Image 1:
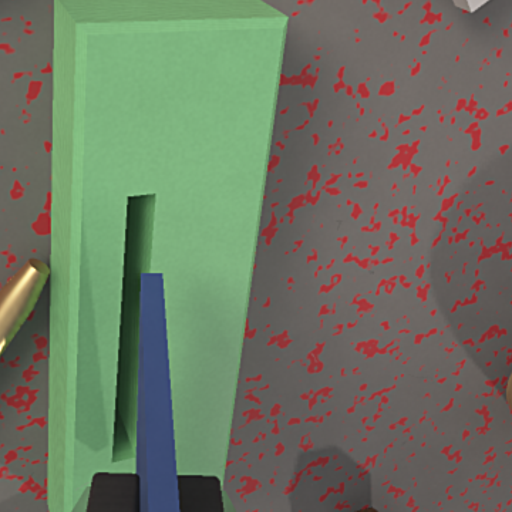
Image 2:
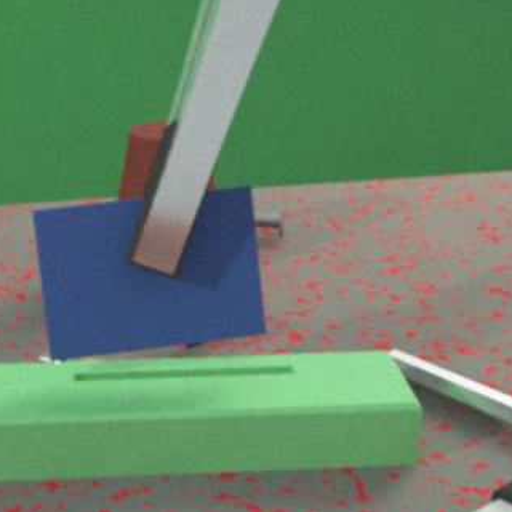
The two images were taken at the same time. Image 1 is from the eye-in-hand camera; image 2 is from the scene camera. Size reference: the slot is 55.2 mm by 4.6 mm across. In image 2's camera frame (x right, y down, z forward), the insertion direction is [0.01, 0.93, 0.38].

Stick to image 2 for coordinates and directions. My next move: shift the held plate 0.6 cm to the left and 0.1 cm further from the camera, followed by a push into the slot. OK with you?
No. That move goes the wrong way. Swing the held plate's back end 6 deg to the right and 15 deg nearer to the camera, pivoting on its leading end. Roll it 3 deg clockwise, as seen from its back end. Move the held plate 0.6 cm to the right and 0.1 cm further from the camera. Then push it straight in.
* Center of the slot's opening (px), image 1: (132, 338)
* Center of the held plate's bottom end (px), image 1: (147, 401)
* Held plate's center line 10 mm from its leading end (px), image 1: (149, 456)
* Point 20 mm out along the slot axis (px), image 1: (172, 430)
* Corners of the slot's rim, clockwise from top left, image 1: (127, 196), (156, 193), (135, 457), (111, 462)
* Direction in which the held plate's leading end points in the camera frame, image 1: [-0.05, -0.47, 0.88]
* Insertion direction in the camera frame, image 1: [-0.32, -0.39, 0.86]
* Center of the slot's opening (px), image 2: (184, 373)
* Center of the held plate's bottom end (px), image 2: (158, 347)
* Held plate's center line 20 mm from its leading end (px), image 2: (149, 267)
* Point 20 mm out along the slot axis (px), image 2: (184, 299)
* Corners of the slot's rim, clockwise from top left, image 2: (73, 373), (291, 365), (294, 373), (74, 381)
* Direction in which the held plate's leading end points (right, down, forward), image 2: [0.11, 0.99, 0.11]
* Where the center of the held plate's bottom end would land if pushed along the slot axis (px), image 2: (158, 375)
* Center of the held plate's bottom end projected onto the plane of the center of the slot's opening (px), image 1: (133, 368)
